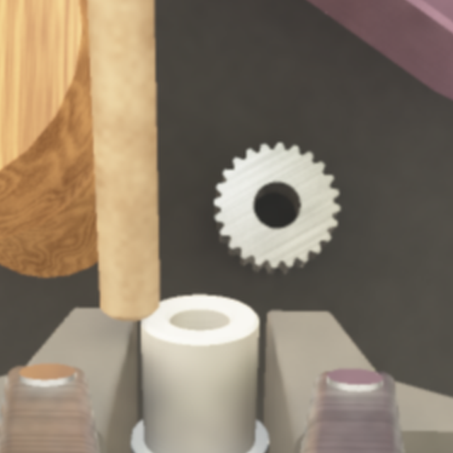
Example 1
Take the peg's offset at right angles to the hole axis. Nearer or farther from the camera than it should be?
farther
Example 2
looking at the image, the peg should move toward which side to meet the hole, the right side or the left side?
the right side
